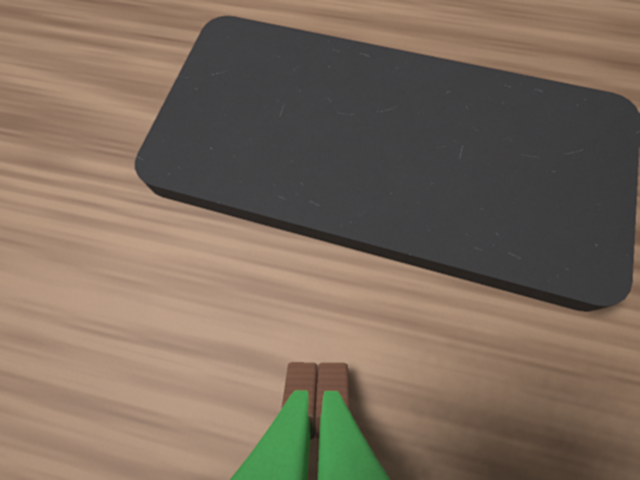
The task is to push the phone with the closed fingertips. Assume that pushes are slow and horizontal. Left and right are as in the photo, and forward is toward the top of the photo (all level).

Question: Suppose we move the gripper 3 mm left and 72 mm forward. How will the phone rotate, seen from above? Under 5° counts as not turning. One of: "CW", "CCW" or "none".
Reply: CW
